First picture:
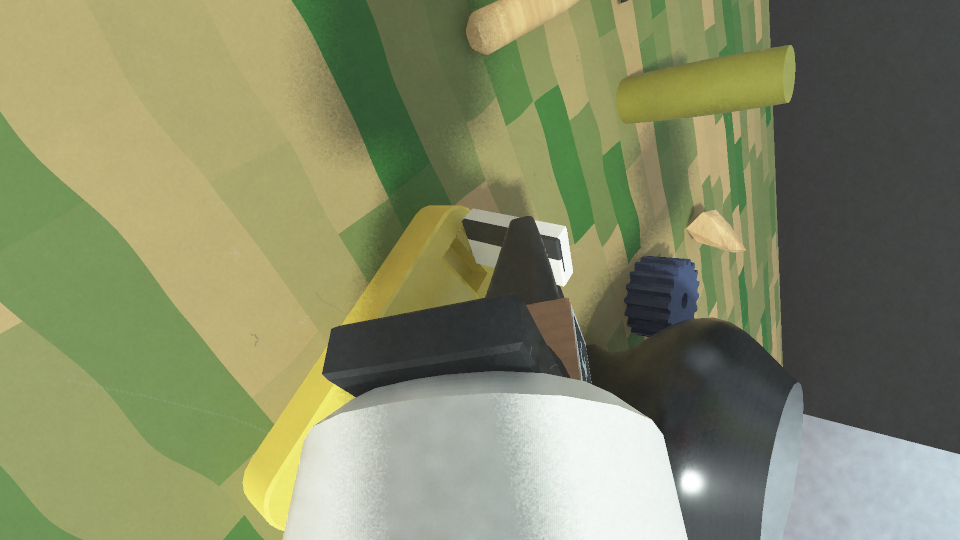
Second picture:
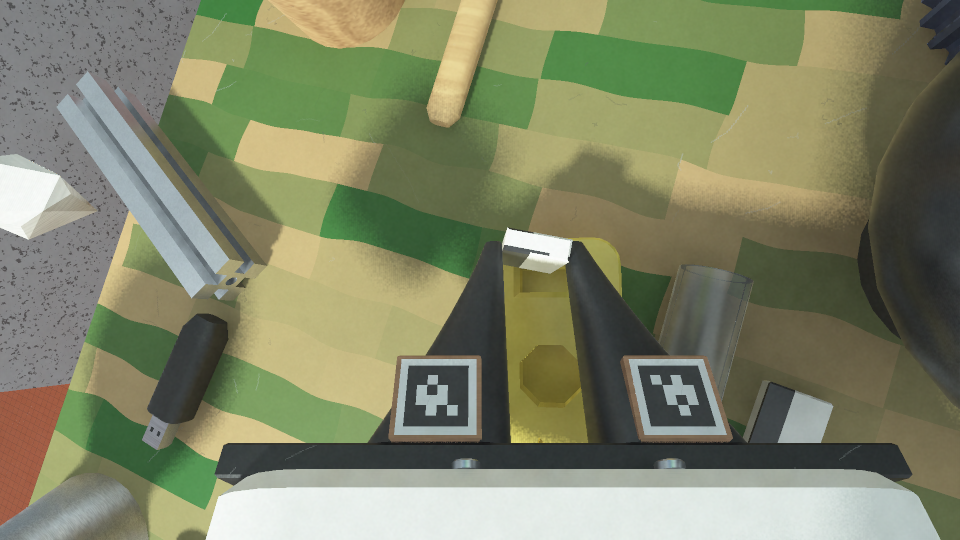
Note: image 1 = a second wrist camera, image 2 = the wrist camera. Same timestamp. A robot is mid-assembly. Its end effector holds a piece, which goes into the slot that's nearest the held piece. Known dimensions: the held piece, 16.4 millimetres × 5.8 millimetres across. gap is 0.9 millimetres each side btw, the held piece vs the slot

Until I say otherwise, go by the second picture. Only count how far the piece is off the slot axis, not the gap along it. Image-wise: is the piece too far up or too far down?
Too far up
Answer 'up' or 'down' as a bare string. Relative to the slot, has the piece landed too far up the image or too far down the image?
up
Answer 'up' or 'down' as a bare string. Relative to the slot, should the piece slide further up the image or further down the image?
down
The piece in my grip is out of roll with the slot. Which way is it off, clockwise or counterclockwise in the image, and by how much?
Clockwise, by 11°.
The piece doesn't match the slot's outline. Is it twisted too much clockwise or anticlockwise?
clockwise
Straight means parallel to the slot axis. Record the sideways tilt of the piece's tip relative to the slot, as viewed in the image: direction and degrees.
Left, 13°
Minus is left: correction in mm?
6.8 mm
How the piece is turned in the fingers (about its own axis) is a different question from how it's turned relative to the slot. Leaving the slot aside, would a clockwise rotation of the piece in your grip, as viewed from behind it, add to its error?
Yes
